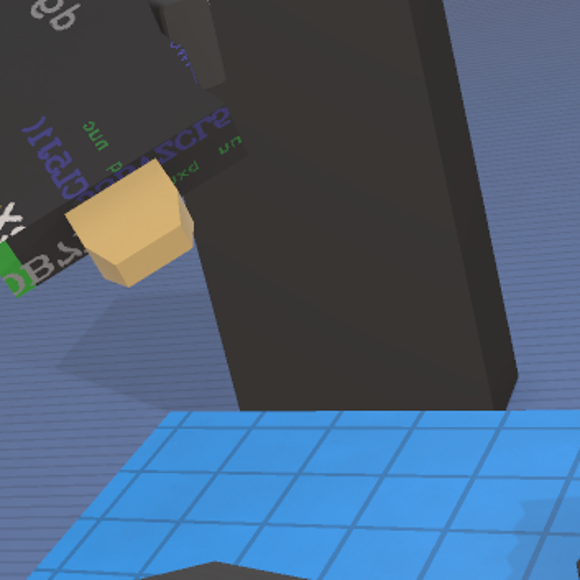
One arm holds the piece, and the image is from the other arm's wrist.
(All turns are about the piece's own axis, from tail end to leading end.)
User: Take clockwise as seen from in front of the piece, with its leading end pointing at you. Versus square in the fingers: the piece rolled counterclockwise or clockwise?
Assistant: Counterclockwise
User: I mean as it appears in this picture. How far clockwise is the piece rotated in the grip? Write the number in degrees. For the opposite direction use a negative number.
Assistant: -17.7
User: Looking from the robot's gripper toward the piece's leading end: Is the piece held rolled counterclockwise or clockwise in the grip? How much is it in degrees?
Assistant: Clockwise, 17.7°
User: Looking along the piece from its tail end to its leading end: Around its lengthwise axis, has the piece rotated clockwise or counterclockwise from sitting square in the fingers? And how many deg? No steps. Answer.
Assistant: Clockwise, 17.7°
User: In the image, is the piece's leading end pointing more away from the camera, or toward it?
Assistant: Toward
